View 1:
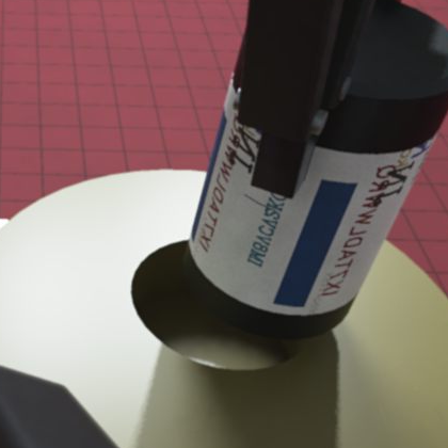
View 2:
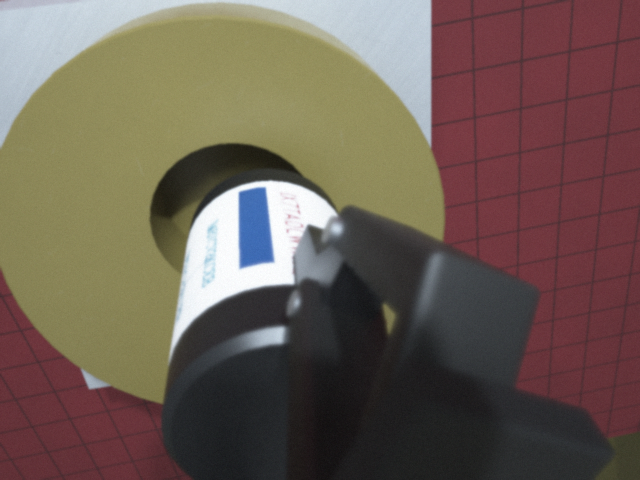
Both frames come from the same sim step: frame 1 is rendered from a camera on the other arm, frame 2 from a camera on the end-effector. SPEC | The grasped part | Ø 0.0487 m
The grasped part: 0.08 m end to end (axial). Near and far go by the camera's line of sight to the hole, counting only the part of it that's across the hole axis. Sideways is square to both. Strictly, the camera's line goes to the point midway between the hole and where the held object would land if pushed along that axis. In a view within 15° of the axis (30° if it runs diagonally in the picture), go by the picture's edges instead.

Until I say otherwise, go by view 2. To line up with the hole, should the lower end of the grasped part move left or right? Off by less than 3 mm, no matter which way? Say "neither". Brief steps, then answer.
Leading end at (266, 236), hole at (235, 222)
Gap along the axis ≈ 9.9 mm
Pushed straight in, it lands at (266, 222)
Its miss has a component of 30.5 px right
Scale that way ≈ 2.99 px/mm
Offset = 30.5 / 2.99 = 10.2 mm
Final answer: left
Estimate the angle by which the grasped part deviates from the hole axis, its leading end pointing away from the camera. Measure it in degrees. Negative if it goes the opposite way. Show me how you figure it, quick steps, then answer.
Leading end at (266, 236)
50 mm back along its center line: (276, 335)
If it were straight, that would be at (273, 334)
The difference has a component of 0.7 px away from the camera
At about 3.24 px/mm, that's 0.7 / 3.24 = 0.2 mm
Its back end leans asin(0.2 / 50) = 0° that way
Final answer: 0
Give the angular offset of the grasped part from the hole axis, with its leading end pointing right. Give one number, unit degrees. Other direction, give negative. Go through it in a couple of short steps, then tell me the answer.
Leading end at (266, 236)
50 mm back along its center line: (276, 335)
If it were straight, that would be at (273, 334)
The difference has a component of 3.6 px right
At about 4.1 px/mm, that's 3.6 / 4.1 = 0.9 mm
Its back end leans asin(0.9 / 50) = 1° that way, so its leading end points left
Final answer: -1
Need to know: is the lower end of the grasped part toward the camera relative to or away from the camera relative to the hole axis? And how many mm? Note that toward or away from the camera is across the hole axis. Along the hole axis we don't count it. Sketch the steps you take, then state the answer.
View 2: leading end at (266, 236), hole at (235, 222)
View 1: leading end at (264, 281), hole at (222, 298)
Let g be the gap along the axis, d the offset away from view 2's camera, and s the offset to the right in view 2
s ≈ 10.2 mm
In view 2 it looks 4.1 mm out along the axis: 0.46 g + 0.89 d - 0.05 s = 4.1
In view 1 it looks 8.2 mm out along the axis: 0.73 g - 0.68 d + 0.11 s = 8.2
Solving: g = 9.8 mm, d = 0.1 mm
Final answer: 0.1 mm away
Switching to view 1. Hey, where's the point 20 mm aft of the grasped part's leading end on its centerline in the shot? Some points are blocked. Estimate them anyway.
(283, 230)
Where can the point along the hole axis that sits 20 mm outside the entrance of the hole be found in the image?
(236, 250)
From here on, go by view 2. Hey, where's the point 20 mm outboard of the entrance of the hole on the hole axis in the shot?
(234, 252)
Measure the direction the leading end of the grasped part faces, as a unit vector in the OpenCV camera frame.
[-0.13, -0.49, 0.86]
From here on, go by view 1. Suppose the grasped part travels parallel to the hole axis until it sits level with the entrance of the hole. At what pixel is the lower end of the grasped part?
(256, 304)
